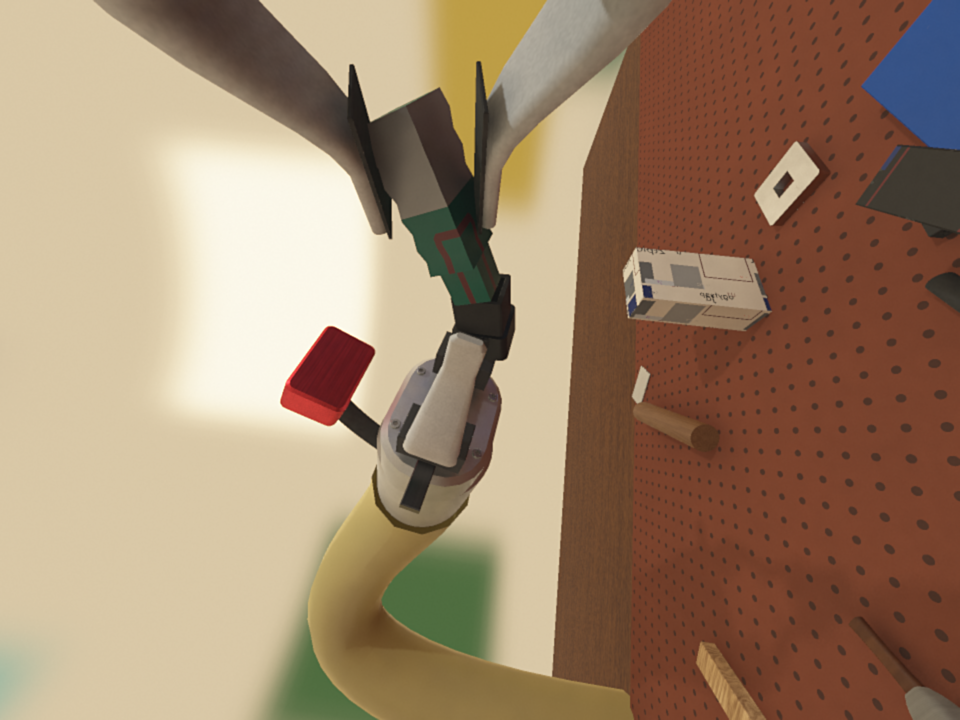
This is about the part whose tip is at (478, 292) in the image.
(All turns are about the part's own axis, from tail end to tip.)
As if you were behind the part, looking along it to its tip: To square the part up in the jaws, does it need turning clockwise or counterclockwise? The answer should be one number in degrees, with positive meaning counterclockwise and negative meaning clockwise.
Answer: +24
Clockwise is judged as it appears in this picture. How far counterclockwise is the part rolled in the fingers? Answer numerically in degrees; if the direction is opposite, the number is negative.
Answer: -24
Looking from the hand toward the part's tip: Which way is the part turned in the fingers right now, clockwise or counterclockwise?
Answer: Clockwise
